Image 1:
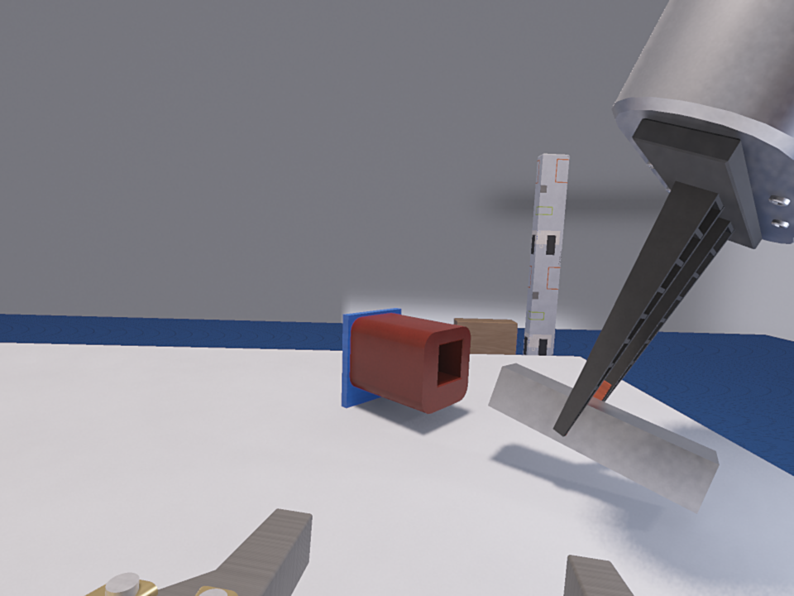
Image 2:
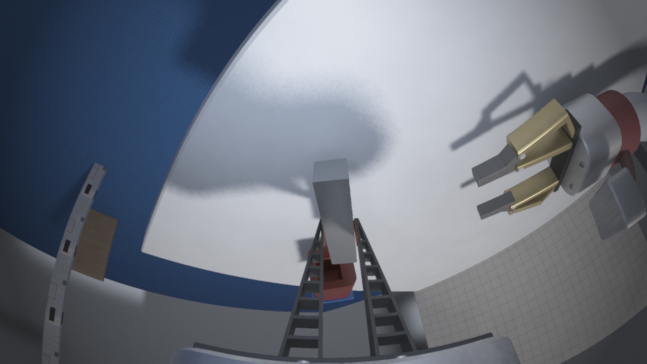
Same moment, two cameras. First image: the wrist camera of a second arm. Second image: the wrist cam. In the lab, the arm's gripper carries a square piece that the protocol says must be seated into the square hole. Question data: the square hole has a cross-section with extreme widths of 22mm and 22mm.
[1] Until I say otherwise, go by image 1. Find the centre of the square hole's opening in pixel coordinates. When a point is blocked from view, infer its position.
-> (451, 362)
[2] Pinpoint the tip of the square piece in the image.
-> (502, 383)
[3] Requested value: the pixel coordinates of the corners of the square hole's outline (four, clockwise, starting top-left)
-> (439, 345), (463, 339), (461, 377), (437, 386)
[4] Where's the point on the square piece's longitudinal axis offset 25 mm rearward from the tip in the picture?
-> (554, 408)
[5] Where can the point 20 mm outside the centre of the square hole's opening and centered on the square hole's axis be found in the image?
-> (483, 370)
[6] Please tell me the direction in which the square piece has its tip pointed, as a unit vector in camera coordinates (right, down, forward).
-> [-0.78, -0.33, 0.54]
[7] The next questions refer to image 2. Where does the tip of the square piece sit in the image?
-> (344, 253)
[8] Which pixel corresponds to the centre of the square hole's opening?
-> (329, 269)
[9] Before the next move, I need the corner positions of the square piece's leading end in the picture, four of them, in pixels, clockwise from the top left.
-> (332, 244), (355, 242), (357, 262), (332, 264)
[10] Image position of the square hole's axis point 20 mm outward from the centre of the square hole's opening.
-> (329, 262)
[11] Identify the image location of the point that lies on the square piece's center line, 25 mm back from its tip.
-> (341, 233)
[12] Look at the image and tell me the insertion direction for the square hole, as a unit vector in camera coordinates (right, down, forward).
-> [0.00, 0.63, 0.78]
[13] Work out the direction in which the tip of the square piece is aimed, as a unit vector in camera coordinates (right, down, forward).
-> [0.15, 0.77, 0.62]
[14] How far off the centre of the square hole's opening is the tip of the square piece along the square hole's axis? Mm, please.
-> 37.5 mm
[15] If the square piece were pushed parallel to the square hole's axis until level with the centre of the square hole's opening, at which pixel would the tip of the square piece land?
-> (341, 267)
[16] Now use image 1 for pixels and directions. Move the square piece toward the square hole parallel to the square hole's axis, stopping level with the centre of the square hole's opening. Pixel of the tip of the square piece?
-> (438, 366)
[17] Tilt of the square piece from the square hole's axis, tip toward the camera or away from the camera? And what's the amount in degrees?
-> Toward, 11 degrees
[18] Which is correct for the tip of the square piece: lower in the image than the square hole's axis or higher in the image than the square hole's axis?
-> Lower
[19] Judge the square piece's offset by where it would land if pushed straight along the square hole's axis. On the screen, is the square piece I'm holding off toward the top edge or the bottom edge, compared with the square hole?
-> bottom
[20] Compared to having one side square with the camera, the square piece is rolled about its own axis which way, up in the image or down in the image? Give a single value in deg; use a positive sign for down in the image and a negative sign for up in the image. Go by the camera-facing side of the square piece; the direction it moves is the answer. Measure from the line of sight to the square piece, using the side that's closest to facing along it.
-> 15
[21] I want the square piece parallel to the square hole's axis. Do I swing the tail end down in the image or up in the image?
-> Up
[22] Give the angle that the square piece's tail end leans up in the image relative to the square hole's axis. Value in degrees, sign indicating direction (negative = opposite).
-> -10
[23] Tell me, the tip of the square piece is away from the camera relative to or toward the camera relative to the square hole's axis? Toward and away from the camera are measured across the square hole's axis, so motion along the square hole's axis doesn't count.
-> Toward
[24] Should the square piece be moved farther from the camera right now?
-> Yes
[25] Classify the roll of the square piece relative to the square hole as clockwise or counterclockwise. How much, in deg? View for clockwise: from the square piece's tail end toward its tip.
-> Clockwise, 9 degrees
